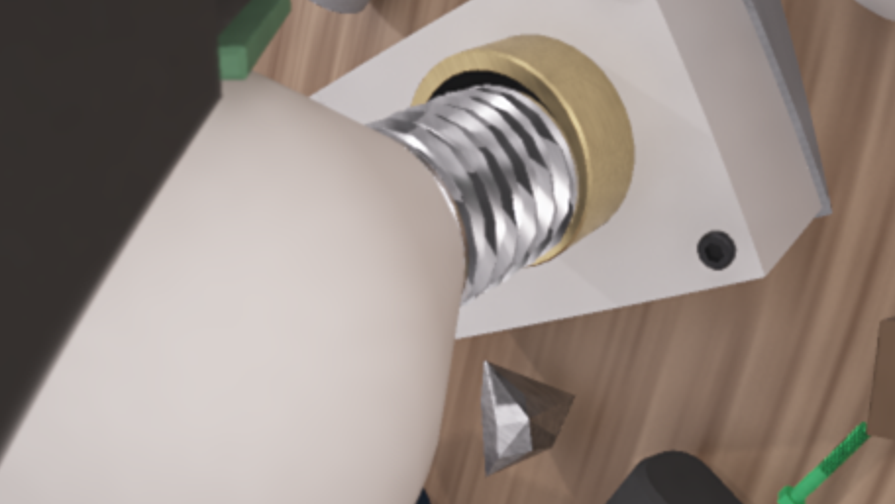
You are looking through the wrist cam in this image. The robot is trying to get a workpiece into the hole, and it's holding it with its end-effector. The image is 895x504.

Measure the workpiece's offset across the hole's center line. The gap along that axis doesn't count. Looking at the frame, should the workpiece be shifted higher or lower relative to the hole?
Higher
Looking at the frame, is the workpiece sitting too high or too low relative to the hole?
Too low
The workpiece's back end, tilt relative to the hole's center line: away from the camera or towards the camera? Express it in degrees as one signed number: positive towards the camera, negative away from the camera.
0
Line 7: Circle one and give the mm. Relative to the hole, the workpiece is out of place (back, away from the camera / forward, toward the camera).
Forward, toward the camera, 1.9 mm
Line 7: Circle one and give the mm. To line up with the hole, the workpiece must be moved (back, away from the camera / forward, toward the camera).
Back, away from the camera, 1.9 mm
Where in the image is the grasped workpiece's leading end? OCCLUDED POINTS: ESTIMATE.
[505, 170]
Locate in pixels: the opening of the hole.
[490, 162]
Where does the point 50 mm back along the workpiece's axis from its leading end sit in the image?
[217, 318]
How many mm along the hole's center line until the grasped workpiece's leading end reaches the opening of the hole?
0.1 mm
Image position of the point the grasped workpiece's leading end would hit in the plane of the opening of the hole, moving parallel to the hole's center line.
[505, 169]
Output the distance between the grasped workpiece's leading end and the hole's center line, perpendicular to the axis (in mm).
2.7 mm
